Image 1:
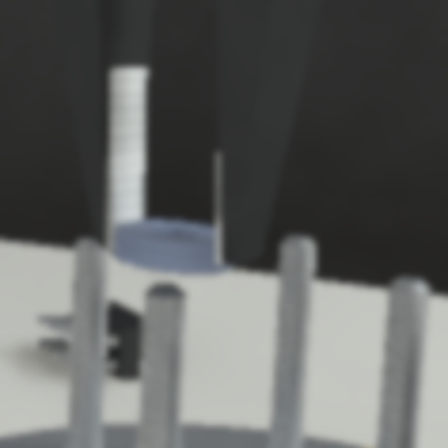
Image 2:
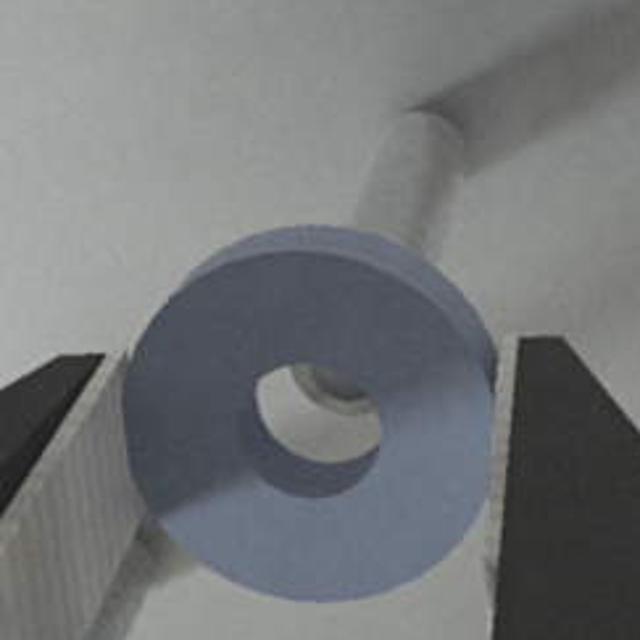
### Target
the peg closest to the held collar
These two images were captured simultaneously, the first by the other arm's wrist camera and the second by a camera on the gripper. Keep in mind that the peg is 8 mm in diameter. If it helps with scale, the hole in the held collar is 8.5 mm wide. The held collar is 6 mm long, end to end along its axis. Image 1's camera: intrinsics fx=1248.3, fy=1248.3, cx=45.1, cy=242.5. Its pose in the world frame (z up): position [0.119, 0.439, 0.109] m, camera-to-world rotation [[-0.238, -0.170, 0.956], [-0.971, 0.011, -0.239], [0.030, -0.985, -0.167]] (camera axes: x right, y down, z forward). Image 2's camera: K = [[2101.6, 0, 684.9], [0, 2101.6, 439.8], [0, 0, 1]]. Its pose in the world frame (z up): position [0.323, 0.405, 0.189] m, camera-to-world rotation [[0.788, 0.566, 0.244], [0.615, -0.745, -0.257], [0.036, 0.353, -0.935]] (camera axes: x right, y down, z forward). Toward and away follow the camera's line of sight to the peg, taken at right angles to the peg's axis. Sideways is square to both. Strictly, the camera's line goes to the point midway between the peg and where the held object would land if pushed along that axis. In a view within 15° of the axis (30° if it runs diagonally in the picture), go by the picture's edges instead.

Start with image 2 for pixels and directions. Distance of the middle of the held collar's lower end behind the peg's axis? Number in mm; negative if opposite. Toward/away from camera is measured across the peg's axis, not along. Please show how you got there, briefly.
Image 2: leading end at (326, 398), peg at (348, 364)
Image 1: leading end at (173, 262), peg at (166, 285)
Let g be the gap along the axis, d the offset away from image 2's camera, and s the offset to the right in image 2
s ≈ -0.6 mm
In image 2 it looks 2.4 mm out along the axis: 0.34 g + 0.94 d + 0.01 s = 2.4
In image 1 it looks 4.4 mm out along the axis: 0.98 g + 0.12 d + 0.16 s = 4.4
Solving: g = 4.5 mm, d = 0.9 mm
Answer: +0.9

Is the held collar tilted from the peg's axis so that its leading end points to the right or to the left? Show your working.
Leading end at (326, 398)
10 mm back along its center line: (295, 459)
If it were straight, that would be at (304, 457)
The difference has a component of 7.6 px to the left
At about 17.79 px/mm, that's 7.6 / 17.79 = 0.4 mm
Its back end leans asin(0.4 / 10) = 2° that way, so its leading end points to the right
Answer: right
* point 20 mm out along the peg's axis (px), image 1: (171, 179)
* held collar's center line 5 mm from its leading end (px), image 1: (175, 235)
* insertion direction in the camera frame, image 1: [-0.03, 0.99, 0.17]
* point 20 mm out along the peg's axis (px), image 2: (306, 482)
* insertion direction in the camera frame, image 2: [-0.04, -0.35, 0.94]
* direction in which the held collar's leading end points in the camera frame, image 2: [0.02, -0.37, 0.93]
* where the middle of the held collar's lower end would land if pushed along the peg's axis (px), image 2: (334, 375)
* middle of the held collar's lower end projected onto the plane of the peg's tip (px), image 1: (172, 285)
